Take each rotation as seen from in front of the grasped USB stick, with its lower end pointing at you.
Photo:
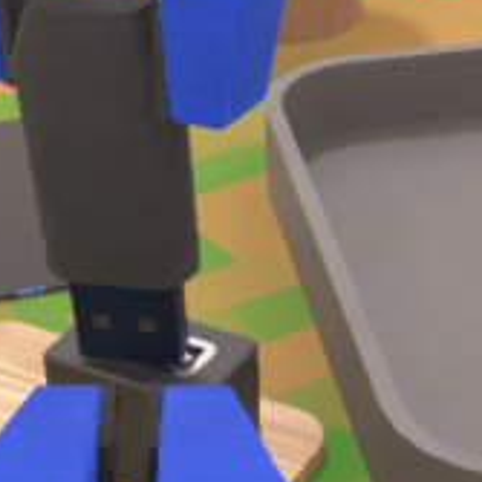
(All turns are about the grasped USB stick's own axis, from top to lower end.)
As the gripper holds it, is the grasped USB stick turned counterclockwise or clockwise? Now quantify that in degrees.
clockwise, 18°
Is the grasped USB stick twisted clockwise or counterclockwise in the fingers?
clockwise
